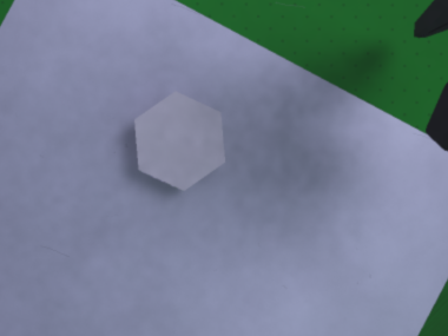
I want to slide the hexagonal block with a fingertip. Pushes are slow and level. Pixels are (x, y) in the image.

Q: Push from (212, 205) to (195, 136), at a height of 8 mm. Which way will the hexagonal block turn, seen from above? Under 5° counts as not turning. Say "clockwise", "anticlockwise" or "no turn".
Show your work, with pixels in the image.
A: In the image, it goes mostly up.
The center of mass is at (179, 142).
The push's line passes right of the center of mass.
Pushing up, right of the center of mass, turns it counterclockwise.
Answer: anticlockwise
